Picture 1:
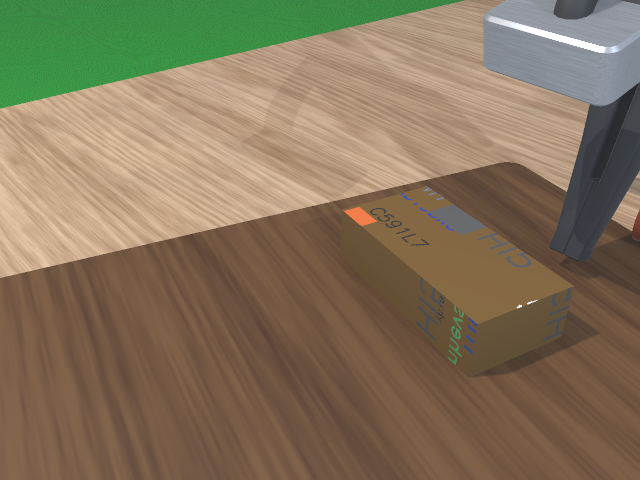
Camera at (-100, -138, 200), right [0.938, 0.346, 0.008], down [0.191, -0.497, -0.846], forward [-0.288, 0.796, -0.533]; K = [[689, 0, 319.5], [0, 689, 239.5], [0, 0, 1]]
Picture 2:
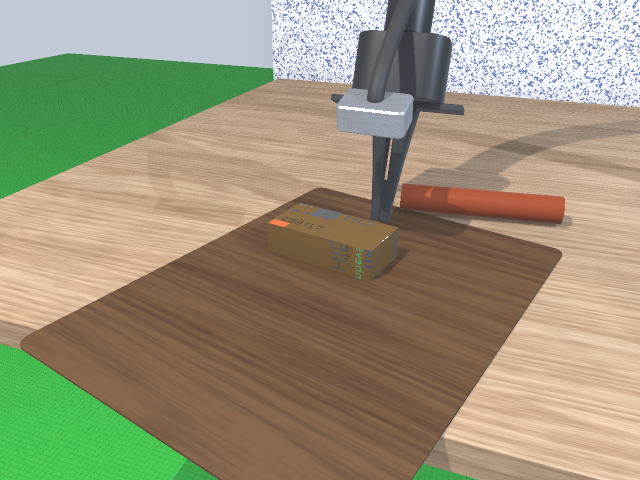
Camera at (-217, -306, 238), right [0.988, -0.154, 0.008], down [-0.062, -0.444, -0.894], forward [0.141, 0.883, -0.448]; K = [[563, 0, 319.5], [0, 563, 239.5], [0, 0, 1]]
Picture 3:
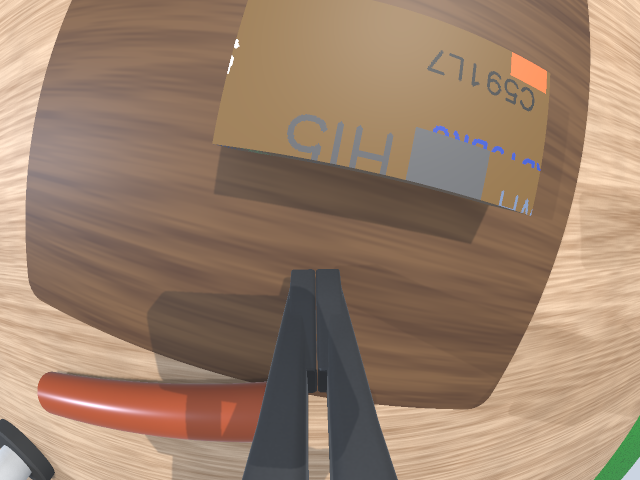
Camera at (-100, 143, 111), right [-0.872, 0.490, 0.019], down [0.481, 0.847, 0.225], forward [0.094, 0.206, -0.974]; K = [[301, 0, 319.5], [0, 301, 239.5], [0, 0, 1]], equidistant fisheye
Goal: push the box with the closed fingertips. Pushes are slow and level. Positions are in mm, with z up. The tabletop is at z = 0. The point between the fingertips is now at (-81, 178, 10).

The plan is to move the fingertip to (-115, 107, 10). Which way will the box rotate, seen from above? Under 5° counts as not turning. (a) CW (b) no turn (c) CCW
a

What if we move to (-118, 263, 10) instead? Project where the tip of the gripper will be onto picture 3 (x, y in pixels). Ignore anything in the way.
(470, 385)

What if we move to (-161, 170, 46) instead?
(556, 160)
